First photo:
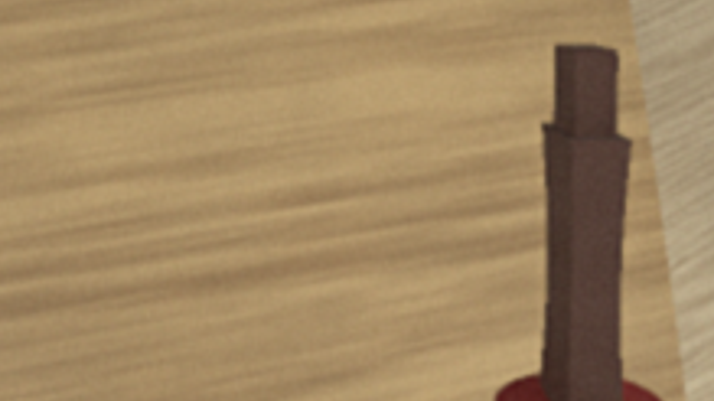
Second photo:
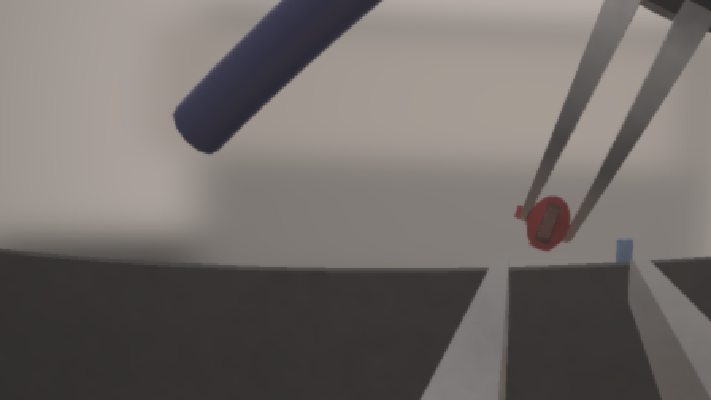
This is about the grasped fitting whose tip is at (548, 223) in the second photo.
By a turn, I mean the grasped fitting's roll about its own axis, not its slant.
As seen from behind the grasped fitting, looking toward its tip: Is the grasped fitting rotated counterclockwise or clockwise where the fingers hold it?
Clockwise
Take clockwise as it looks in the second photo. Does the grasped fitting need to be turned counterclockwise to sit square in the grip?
No
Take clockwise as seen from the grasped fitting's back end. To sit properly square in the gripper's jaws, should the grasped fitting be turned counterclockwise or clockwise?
Counterclockwise
